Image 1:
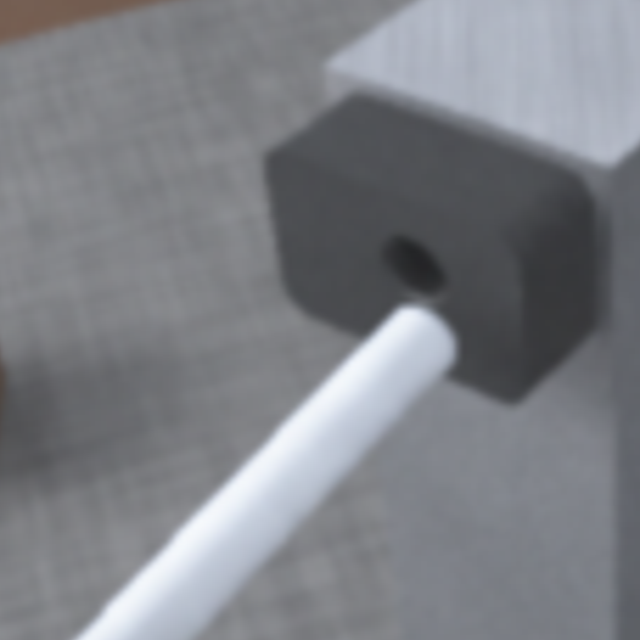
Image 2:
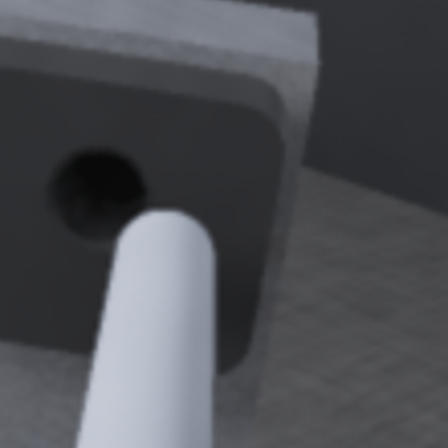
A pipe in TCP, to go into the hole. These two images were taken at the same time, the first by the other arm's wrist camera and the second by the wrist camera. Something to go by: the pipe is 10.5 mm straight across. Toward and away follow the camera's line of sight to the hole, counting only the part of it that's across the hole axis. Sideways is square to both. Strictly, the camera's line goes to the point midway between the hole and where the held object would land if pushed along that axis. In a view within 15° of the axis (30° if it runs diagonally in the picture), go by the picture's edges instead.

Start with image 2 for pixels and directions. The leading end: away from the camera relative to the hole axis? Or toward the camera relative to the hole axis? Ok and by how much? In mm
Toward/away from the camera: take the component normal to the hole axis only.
Away, 0.4 mm
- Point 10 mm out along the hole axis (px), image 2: (86, 223)
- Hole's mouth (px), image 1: (414, 271)
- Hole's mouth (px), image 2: (99, 199)
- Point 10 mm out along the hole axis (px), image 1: (371, 307)
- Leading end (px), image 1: (425, 337)
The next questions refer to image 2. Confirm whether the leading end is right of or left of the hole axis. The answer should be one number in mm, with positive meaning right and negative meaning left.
+9.2
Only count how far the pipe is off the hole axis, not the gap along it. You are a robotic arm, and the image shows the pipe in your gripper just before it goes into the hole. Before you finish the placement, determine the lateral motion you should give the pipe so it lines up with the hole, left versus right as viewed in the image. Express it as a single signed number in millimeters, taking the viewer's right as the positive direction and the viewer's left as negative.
-9.2 mm
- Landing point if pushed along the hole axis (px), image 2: (172, 233)
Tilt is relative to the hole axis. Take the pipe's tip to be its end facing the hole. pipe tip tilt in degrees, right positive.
-4
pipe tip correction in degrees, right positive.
4
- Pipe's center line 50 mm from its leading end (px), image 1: (210, 562)
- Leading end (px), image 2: (165, 257)
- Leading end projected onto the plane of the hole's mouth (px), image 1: (462, 305)
